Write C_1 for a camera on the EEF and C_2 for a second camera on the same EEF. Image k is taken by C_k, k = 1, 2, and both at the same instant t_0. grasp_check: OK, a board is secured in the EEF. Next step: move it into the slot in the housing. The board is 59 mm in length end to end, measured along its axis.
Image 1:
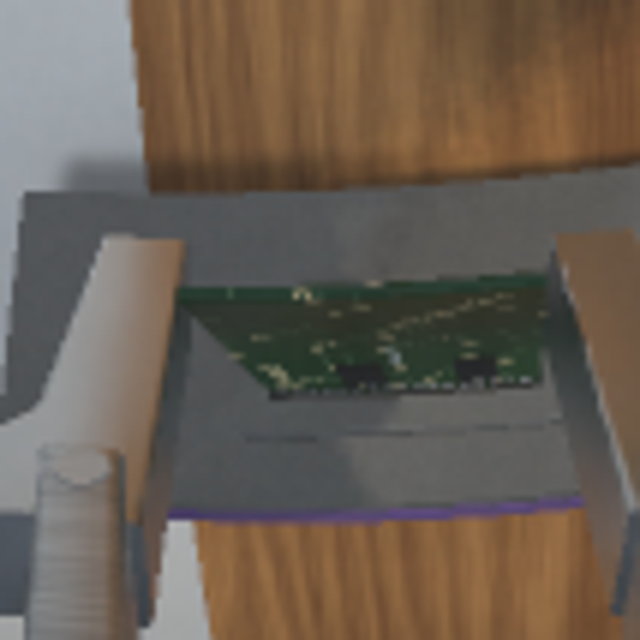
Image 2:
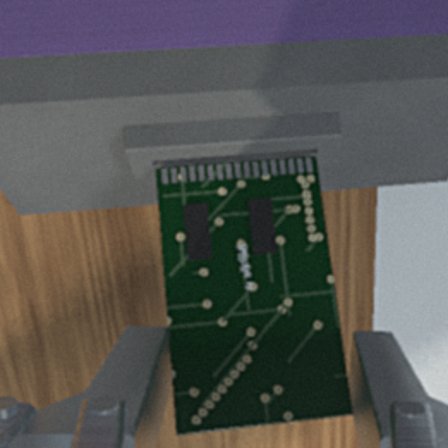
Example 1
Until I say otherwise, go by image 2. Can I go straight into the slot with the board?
Yes. It's lined up and straight, so guide it straight in.
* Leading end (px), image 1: (404,384)
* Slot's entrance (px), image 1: (405,386)
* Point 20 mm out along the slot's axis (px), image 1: (393,361)
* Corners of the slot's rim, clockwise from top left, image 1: (270,382), (541,369), (542,384), (270,397)
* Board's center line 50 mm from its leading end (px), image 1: (369,310)
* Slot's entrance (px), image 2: (236,157)
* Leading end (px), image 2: (236,163)
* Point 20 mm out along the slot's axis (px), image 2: (245,240)
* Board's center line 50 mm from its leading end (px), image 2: (261,381)
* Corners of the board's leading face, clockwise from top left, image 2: (154,167), (316,155), (315,159), (155,171)
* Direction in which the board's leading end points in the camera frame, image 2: [-0.13, -0.96, 0.26]
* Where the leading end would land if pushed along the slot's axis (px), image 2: (236,158)
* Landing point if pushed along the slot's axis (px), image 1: (405,386)

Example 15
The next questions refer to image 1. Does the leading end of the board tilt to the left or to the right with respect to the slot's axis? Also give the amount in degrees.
Right, 0.1 degrees
